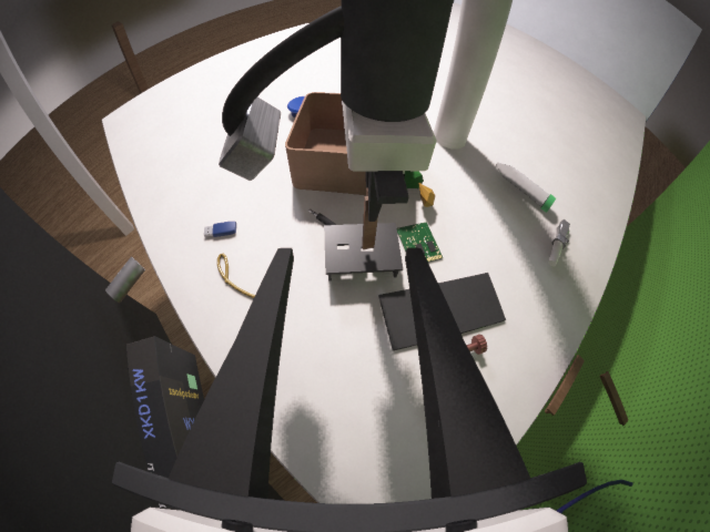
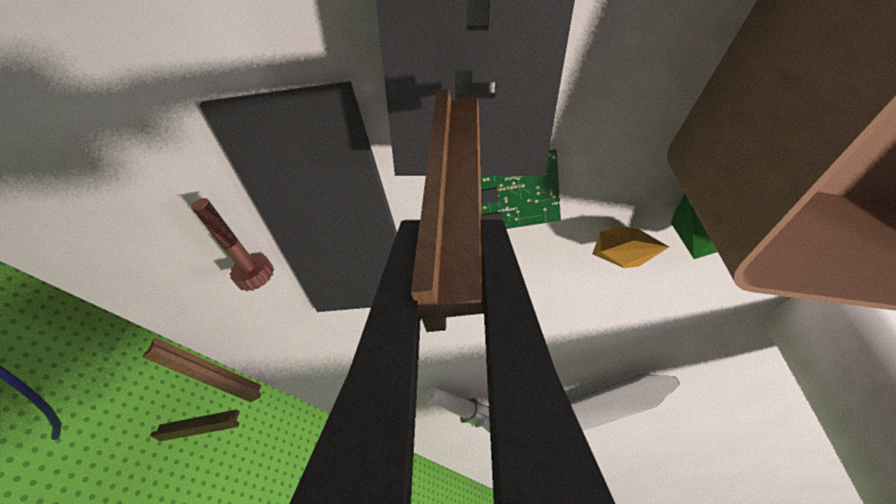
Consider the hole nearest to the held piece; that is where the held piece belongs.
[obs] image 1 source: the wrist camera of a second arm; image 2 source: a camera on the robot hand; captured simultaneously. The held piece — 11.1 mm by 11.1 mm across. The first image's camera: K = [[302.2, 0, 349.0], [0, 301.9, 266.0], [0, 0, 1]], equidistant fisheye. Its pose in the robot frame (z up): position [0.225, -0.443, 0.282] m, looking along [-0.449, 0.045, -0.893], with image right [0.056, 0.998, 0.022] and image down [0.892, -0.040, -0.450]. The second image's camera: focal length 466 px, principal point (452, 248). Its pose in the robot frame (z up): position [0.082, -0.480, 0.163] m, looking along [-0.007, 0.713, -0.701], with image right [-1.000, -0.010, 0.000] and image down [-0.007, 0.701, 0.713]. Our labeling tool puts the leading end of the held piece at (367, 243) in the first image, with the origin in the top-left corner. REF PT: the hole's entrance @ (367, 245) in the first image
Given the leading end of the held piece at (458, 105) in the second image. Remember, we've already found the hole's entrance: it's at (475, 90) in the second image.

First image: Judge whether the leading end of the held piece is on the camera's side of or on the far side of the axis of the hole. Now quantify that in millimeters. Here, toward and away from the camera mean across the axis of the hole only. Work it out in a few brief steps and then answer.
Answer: The first image: tip at (367, 243), hole at (367, 245)
The second image: tip at (458, 105), hole at (475, 90)
Let g be the gap along the axis, d the offset away from the first image's camera, and s the offset to the right in the first image
s ≈ -0.3 mm
In the first image it looks 1.5 mm out along the axis: 0.52 g + 0.86 d = 1.5
In the second image it looks -5.0 mm across the axis (right is positive): 0.95 d - 0.31 s = -5.0
Solving: g = 11.8 mm, d = -5.4 mm
Answer: 5.4 mm to the camera's side
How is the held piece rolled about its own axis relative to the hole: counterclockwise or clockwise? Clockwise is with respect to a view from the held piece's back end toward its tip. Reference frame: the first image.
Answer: counterclockwise
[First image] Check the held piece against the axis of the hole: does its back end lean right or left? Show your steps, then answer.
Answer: Tip at (367, 243)
30 mm back along its center line: (368, 226)
If it were straight, that would be at (369, 225)
The difference has a component of 1.0 px left
At about 1.16 px/mm, that's 1.0 / 1.16 = 0.9 mm
Its back end leans asin(0.9 / 30) = 2° that way, so its tip points right
Answer: left
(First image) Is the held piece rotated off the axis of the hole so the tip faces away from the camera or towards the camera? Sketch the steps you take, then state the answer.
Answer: Tip at (367, 243)
30 mm back along its center line: (368, 226)
If it were straight, that would be at (369, 225)
The difference has a component of 1.0 px towards the camera
At about 0.95 px/mm, that's 1.0 / 0.95 = 1.1 mm
Its back end leans asin(1.1 / 30) = 2° that way, so its tip points away from the camera
Answer: away
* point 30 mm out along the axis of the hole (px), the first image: (369, 228)
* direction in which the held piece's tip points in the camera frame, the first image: [0.01, 0.42, 0.91]
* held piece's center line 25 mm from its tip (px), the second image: (457, 151)
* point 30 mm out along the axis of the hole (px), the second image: (479, 144)
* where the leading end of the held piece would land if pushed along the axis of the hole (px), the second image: (458, 86)
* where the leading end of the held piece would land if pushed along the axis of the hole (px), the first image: (366, 250)
